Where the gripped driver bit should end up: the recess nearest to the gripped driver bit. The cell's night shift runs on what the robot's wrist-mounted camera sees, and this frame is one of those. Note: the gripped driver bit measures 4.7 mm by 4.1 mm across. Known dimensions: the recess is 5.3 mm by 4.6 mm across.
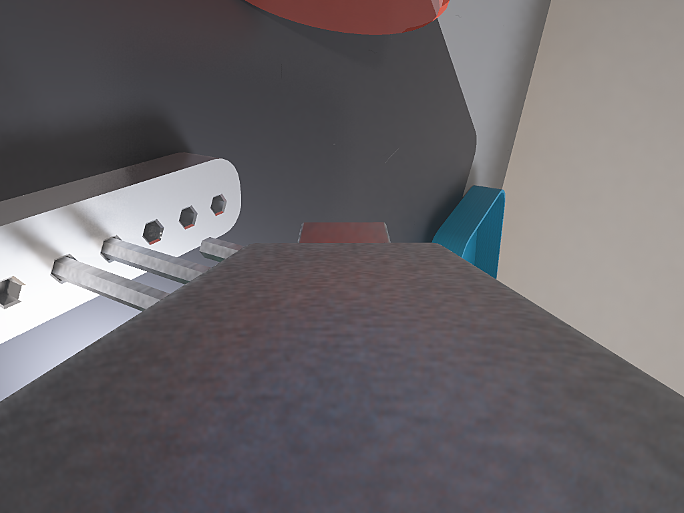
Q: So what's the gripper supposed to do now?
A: It's lined up and straight, so push it straight in.
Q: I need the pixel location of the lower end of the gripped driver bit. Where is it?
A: (206, 246)
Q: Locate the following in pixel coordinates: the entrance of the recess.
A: (153, 232)
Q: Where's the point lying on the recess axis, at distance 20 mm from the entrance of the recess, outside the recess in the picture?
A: (216, 249)
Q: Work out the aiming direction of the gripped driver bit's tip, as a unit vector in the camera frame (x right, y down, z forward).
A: [-0.86, -0.22, 0.46]
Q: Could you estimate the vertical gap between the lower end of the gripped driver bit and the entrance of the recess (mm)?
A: 16.9 mm
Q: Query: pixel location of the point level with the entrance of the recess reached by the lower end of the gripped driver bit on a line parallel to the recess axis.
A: (153, 232)
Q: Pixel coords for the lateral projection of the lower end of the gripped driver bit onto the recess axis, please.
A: (206, 246)
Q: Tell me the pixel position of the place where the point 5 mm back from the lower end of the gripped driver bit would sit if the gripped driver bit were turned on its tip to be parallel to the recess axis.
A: (223, 251)
